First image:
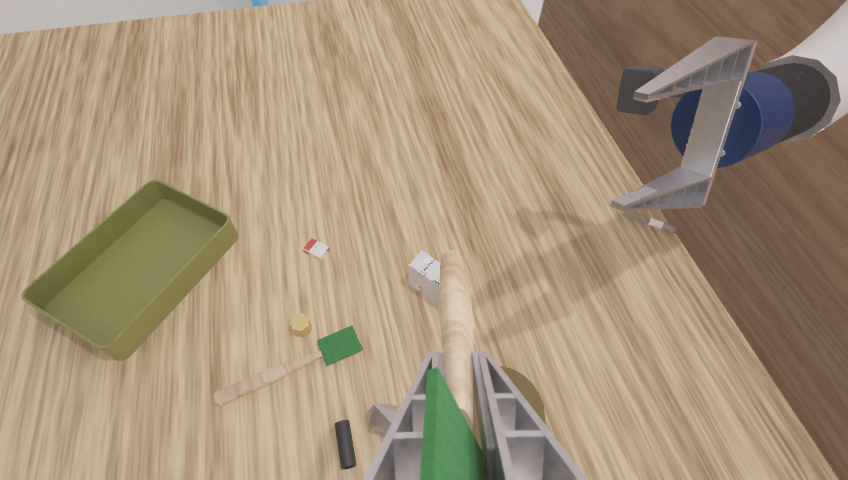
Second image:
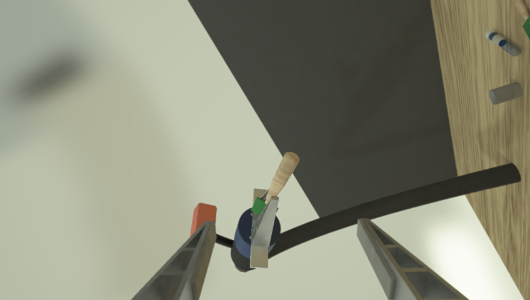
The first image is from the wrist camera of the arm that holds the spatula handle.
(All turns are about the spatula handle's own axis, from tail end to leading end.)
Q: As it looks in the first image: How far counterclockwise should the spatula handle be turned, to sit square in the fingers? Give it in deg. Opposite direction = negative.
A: -24

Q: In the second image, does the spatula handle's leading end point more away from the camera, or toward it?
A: toward

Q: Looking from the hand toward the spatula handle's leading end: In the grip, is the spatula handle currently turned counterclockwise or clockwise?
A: counterclockwise

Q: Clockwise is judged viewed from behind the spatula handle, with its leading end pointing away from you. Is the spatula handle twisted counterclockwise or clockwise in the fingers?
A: counterclockwise

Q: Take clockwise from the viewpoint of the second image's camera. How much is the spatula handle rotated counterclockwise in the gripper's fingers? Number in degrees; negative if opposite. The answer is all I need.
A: -24
